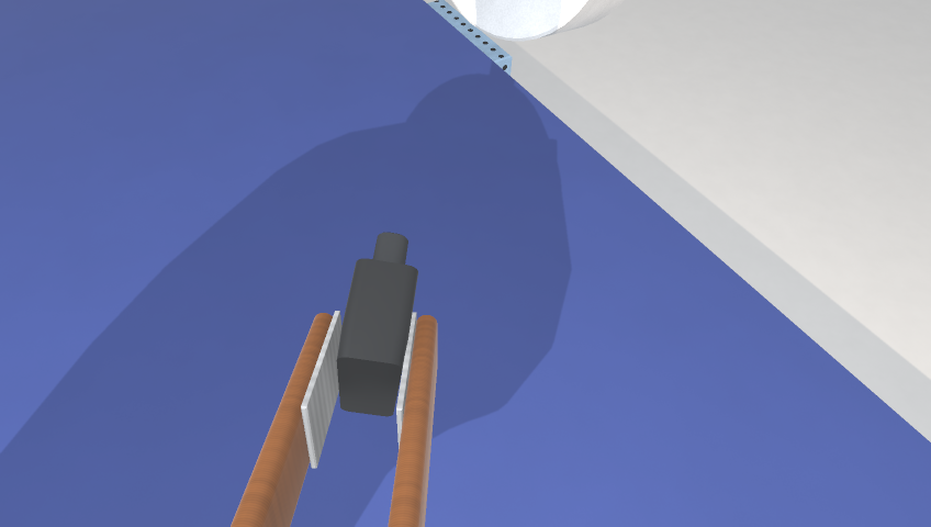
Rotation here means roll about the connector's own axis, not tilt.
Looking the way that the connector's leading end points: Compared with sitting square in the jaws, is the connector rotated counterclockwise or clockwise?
clockwise
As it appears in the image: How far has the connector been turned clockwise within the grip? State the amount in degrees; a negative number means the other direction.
9
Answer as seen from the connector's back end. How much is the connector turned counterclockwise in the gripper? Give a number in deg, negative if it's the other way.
-9
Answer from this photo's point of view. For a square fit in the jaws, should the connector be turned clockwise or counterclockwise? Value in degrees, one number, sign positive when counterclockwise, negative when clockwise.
9
